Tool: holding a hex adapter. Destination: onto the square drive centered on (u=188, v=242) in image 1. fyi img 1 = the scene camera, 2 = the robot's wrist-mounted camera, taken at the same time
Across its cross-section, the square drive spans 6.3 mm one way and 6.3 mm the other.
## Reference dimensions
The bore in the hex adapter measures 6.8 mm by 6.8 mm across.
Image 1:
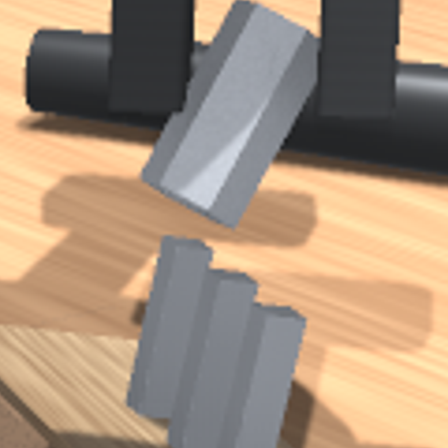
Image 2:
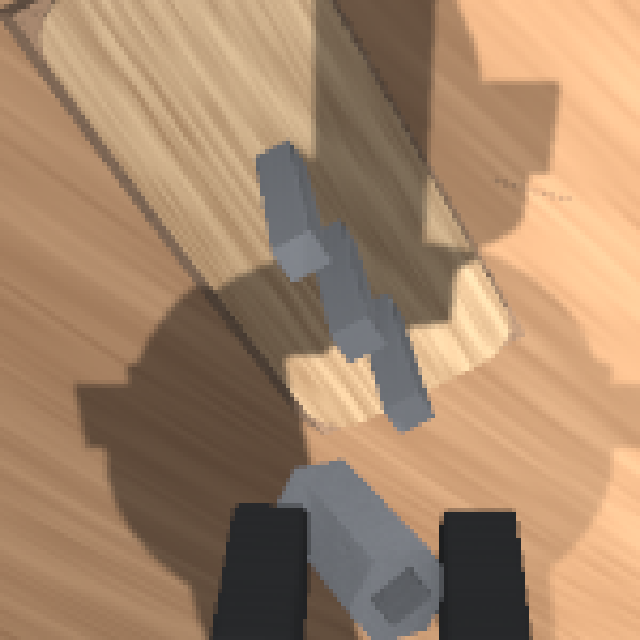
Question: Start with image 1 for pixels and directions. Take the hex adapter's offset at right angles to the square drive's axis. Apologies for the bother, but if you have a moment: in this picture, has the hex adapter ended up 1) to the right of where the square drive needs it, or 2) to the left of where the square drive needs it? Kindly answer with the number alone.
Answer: 2
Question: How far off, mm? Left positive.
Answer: 1.6 mm
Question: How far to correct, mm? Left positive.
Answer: -1.6 mm
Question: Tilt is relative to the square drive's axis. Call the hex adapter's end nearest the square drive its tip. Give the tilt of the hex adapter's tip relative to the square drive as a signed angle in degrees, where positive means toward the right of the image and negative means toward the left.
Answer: -16.0°
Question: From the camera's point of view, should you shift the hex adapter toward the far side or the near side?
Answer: The far side
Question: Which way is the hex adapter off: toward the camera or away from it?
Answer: Toward the camera, 35.7 mm.
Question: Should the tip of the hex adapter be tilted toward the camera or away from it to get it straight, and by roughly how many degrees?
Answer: Away from the camera, 14.7°
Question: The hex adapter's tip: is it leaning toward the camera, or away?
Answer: toward
